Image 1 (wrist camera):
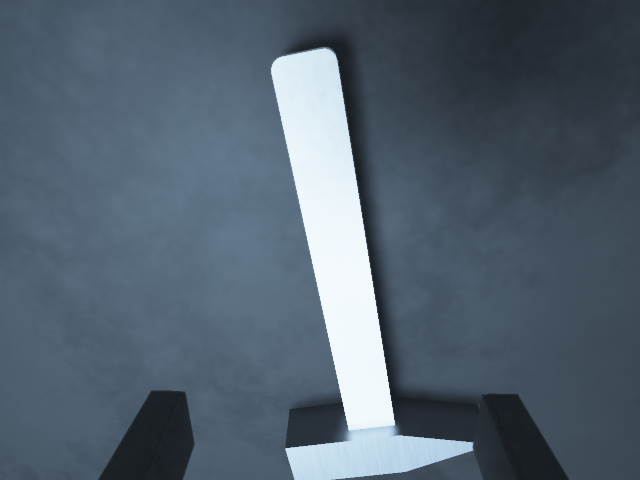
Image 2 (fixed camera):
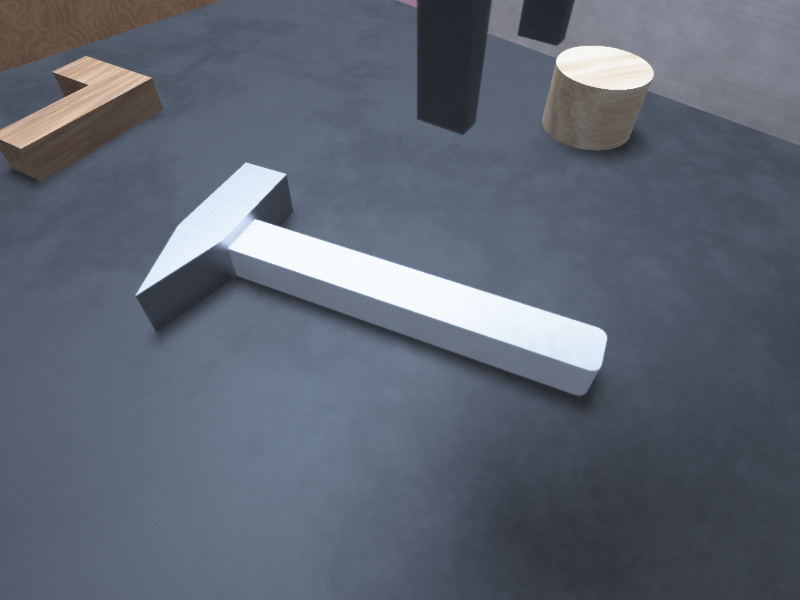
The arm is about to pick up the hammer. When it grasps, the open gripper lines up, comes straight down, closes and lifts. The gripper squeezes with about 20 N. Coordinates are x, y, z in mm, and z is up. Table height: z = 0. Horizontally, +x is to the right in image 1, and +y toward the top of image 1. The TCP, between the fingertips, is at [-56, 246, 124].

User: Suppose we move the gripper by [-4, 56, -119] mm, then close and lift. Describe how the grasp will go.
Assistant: It swings in the fingers, since they grip too far from its center of mass.

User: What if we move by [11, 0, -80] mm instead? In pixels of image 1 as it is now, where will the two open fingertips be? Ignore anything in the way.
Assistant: [285, 243] and [441, 243]

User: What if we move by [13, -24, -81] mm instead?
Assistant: [293, 298] and [439, 298]
